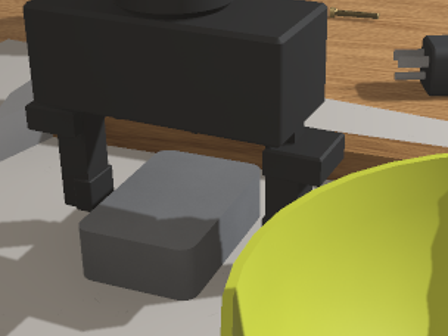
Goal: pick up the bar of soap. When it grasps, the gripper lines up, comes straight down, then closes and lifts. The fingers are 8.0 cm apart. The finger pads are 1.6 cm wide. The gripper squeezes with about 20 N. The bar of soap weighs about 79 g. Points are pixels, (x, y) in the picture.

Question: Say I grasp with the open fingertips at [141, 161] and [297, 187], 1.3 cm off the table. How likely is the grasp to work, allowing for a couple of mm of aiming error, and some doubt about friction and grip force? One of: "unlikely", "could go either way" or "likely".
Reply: could go either way
